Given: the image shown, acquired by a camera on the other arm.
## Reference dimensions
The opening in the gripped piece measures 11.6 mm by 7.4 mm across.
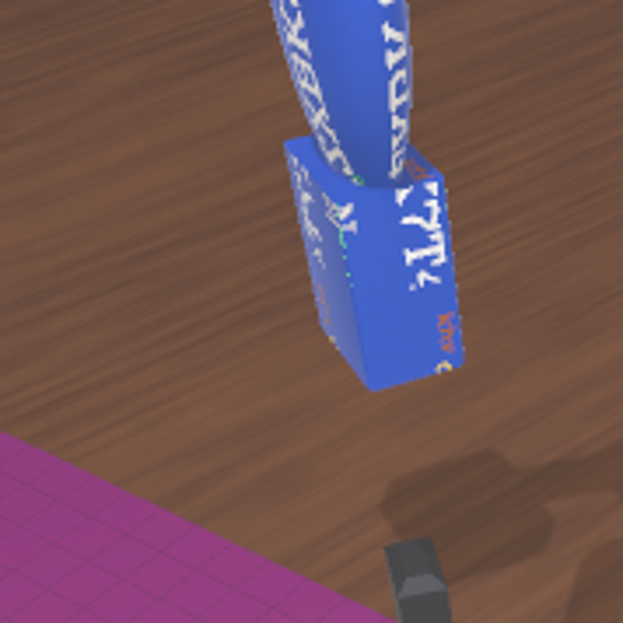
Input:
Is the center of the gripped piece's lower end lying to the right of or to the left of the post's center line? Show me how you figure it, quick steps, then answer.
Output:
Leading end at (392, 346), post at (413, 557)
Gap along the axis ≈ 29.5 mm
Pushed straight on, it lands at (425, 555)
Its miss has a component of 12.3 px right
Scale that way ≈ 7.72 px/mm
Offset = 12.3 / 7.72 = 1.6 mm
=> right
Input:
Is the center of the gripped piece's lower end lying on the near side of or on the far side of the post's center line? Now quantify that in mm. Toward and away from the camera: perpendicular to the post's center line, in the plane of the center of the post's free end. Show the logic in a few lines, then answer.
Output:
Leading end at (392, 346), post at (413, 557)
Gap along the axis ≈ 29.5 mm
Pushed straight on, it lands at (425, 555)
Its miss has a component of 1.1 px to the far side
Scale that way ≈ 4.93 px/mm
Offset = 1.1 / 4.93 = 0.2 mm
=> 0.2 mm to the far side
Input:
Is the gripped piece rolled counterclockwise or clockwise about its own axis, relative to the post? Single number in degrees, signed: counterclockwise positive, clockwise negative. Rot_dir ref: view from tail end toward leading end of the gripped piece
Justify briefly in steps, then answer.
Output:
Across its leading end, its midline runs from (344, 359) to (438, 332)
Matched to the post, that would run from (341, 354) to (442, 338)
So it's rolled about 12° counterclockwise
=> 12
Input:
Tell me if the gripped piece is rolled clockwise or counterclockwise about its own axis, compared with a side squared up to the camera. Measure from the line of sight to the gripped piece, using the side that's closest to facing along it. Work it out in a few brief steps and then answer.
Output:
Across its leading end, its midline runs from (344, 359) to (438, 332)
Square to the camera, that would run from (340, 351) to (442, 340)
So it's rolled about 17° counterclockwise
=> counterclockwise
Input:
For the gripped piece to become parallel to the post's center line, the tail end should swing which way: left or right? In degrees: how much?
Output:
0 degrees
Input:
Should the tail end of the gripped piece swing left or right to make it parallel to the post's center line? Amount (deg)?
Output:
0 degrees
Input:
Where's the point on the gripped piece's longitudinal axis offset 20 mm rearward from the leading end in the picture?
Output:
(362, 160)
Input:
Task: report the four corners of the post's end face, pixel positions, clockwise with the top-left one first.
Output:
(396, 542), (420, 538), (431, 573), (406, 578)
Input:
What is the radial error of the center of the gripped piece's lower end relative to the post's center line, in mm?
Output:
1.6
